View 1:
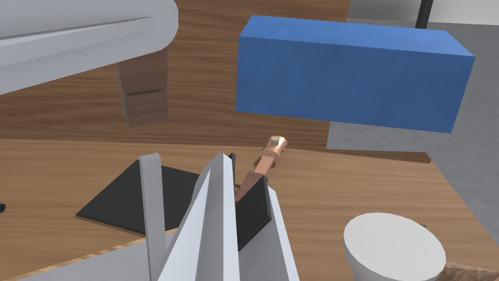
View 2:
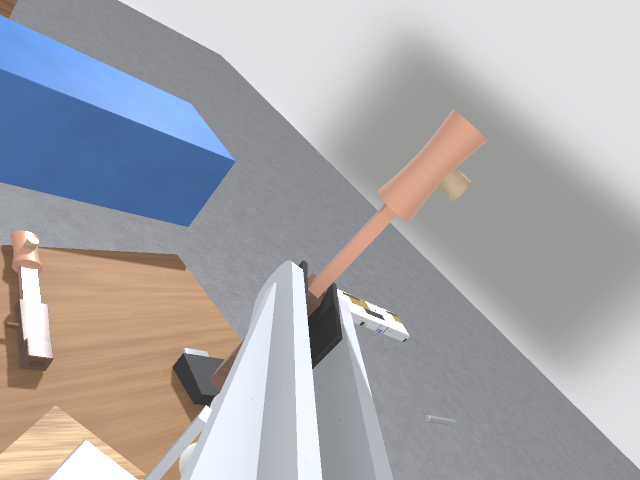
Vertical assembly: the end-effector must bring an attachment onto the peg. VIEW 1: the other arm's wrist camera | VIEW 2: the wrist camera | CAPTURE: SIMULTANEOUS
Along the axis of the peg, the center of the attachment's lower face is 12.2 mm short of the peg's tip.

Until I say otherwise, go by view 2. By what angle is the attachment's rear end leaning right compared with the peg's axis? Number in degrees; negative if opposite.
3
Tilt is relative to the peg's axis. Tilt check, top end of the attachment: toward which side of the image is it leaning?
Right
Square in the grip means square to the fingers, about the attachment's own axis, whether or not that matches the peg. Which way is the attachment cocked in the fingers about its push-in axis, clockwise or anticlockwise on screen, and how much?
clockwise, 15°
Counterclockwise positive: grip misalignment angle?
-15°
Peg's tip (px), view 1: (149, 156)
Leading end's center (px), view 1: (145, 118)
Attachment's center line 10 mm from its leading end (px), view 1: (143, 86)
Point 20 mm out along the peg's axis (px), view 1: (145, 95)
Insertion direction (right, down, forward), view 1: [-0.05, 0.88, 0.48]
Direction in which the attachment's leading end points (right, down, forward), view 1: [-0.08, 0.85, 0.51]
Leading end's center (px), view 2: (228, 381)
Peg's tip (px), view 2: (206, 414)
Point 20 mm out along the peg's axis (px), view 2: (249, 364)
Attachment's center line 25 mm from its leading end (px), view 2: (288, 317)
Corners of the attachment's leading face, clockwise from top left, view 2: (223, 360), (246, 381), (233, 402), (208, 380)
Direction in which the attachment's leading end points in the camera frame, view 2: [-0.64, 0.71, 0.30]
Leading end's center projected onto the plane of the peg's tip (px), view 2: (202, 411)
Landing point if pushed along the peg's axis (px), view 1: (148, 154)
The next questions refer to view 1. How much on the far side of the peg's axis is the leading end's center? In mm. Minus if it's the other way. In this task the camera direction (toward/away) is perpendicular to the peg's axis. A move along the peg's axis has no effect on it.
1
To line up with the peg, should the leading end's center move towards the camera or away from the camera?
Towards
